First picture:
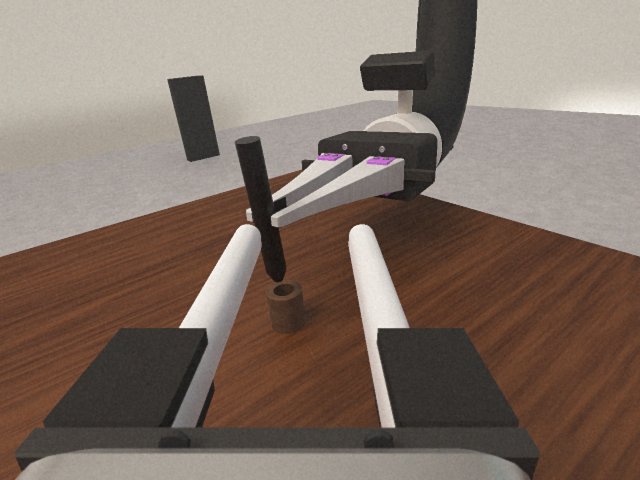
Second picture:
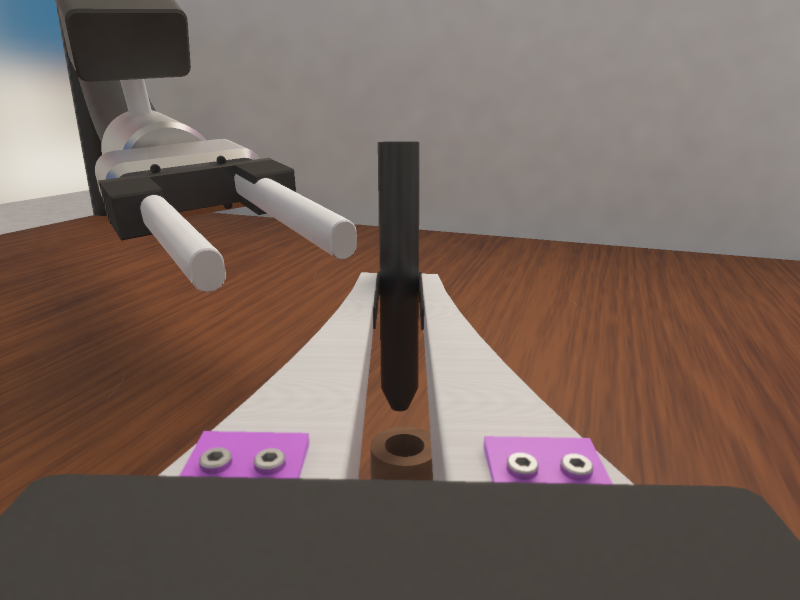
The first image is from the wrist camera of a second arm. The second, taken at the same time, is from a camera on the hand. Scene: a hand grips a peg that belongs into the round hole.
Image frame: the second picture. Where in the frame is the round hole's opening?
(404, 445)

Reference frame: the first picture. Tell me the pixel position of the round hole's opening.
(283, 289)

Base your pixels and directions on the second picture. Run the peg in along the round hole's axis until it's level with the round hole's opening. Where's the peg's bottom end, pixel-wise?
(399, 436)

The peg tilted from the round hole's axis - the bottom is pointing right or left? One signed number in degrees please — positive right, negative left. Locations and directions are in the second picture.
1

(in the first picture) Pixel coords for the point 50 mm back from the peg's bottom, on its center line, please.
(263, 211)

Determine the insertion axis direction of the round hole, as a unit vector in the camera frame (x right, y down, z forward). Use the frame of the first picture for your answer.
[0.08, 0.89, 0.45]

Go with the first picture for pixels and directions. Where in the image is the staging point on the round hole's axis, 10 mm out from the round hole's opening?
(282, 277)

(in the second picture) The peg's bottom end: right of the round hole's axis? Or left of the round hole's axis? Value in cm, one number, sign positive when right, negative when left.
-0.19

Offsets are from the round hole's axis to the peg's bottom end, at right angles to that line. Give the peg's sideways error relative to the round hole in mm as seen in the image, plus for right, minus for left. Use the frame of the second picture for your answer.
-1.9 mm

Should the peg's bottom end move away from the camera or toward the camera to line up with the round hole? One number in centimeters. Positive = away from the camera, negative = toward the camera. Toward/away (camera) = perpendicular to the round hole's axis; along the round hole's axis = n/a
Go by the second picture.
-0.55

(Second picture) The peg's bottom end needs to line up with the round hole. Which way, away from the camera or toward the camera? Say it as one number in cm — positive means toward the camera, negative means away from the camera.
0.55

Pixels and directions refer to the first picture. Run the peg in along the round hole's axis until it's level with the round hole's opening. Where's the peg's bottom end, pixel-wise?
(281, 294)

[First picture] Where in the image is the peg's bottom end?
(278, 279)

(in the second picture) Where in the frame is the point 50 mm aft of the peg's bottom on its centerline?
(399, 272)

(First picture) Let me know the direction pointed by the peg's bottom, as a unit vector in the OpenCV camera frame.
[0.12, 0.85, 0.52]

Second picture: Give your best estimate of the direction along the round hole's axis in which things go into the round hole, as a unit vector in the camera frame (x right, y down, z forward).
[-0.01, 0.94, 0.34]

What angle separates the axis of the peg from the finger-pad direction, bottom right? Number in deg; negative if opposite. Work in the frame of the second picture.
1

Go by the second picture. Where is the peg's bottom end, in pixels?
(399, 407)

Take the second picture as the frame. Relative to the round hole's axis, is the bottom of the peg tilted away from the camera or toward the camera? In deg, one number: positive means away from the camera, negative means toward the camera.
-5

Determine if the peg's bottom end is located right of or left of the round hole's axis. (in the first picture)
left

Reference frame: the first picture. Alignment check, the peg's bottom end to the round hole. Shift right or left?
right
